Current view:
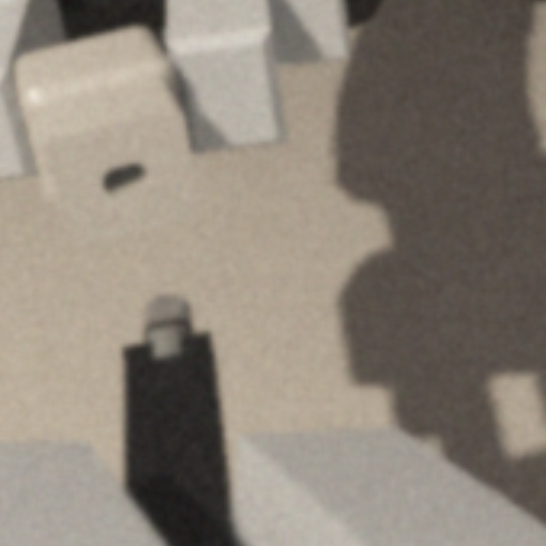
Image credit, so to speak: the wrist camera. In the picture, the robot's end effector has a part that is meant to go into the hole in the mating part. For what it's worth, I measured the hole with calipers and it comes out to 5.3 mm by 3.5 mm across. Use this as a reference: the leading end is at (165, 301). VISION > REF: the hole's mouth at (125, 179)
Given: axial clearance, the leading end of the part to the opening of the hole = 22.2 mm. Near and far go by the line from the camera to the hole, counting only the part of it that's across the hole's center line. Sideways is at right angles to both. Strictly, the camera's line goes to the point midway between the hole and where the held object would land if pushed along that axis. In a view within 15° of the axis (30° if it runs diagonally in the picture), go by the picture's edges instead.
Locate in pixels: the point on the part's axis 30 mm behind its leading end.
(178, 492)
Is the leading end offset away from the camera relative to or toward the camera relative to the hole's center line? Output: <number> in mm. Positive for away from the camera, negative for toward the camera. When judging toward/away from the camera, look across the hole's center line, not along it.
2.2
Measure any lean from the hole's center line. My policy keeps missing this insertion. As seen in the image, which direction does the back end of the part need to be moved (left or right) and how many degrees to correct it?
Right, 7.3 degrees
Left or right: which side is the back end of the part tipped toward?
Left
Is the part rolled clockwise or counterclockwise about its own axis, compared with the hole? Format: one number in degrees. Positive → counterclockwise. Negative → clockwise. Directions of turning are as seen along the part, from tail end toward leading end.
1.4
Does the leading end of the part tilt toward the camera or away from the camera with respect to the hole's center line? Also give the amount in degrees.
away, 5.8°
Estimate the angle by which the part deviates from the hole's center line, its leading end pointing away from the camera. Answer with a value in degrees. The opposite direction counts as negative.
5.8
